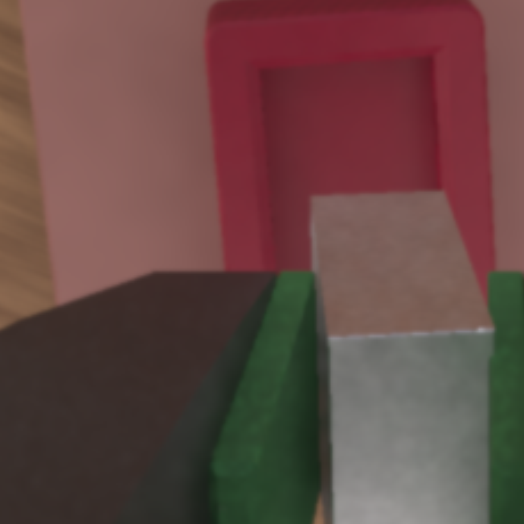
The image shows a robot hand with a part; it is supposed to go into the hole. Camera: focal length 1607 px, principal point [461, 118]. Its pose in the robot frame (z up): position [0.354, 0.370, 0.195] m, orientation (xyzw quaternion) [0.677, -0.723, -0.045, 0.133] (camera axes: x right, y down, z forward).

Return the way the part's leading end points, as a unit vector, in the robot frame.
[0.04, 0.00, -1.00]
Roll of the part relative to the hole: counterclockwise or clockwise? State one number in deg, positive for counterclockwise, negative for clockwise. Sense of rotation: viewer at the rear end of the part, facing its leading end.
-3
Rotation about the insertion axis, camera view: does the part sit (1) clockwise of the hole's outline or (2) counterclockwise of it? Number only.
1
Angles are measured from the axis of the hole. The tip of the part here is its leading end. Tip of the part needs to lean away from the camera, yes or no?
Yes
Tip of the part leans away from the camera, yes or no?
No
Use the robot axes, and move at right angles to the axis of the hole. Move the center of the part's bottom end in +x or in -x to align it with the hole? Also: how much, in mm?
+x, 1 mm
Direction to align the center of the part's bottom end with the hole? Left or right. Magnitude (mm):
0 mm
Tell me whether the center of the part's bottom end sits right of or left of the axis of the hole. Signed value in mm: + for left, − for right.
0
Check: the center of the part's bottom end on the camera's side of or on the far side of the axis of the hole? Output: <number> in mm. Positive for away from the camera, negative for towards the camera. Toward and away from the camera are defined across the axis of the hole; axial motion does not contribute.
1
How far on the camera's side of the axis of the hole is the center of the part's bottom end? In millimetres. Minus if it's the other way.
-1
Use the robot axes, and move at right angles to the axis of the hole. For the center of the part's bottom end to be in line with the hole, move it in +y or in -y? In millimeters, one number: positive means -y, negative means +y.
0
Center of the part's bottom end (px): [379, 326]
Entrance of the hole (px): [357, 210]
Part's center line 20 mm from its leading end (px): [406, 459]
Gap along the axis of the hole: 25 mm
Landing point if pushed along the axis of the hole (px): [355, 220]
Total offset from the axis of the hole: 1 mm
